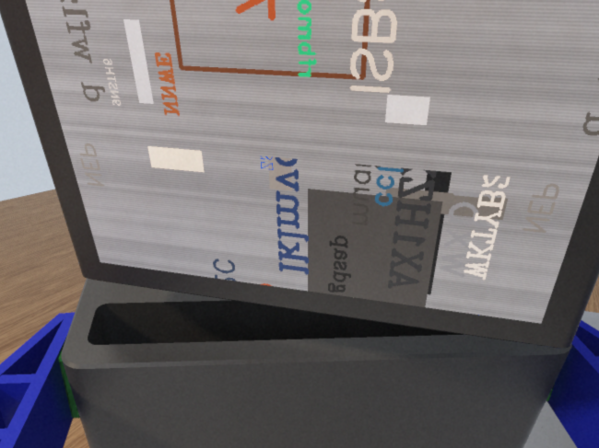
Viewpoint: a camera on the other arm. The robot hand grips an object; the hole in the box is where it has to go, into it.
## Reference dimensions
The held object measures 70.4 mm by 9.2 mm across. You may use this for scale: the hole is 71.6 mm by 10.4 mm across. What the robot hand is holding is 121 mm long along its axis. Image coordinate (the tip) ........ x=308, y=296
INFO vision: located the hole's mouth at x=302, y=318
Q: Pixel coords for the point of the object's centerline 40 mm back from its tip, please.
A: x=307, y=5
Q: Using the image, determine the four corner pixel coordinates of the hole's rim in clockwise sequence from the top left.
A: x=97, y=303, x=494, y=293, x=516, y=333, x=85, y=345
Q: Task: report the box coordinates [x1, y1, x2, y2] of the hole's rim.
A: [85, 293, 516, 345]
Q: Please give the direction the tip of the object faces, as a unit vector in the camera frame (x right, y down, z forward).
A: [0.04, 0.79, 0.62]
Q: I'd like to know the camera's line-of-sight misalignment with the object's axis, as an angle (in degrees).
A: 50°
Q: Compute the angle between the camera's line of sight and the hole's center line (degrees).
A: 48°
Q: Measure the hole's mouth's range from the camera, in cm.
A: 9.8 cm
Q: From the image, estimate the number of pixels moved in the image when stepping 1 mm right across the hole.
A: 5.8
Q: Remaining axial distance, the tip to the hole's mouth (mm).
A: 11.7 mm
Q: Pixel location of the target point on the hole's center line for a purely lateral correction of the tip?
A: x=305, y=263
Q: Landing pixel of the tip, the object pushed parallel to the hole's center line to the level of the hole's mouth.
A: x=304, y=352
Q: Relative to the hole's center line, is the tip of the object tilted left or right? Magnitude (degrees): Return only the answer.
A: Right, 3°
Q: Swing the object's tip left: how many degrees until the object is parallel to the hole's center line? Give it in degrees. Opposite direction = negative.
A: 3
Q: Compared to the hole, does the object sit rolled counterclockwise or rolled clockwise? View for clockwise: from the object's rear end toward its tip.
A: Clockwise
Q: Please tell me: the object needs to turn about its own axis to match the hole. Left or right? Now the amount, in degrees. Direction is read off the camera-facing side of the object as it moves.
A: Right, 18°
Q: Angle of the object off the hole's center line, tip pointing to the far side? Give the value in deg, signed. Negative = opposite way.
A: 0
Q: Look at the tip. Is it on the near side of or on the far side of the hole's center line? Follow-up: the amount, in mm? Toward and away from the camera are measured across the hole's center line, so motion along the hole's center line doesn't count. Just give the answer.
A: Near side, 8.2 mm
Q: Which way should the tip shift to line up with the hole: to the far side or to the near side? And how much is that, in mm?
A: Far side, 8.2 mm
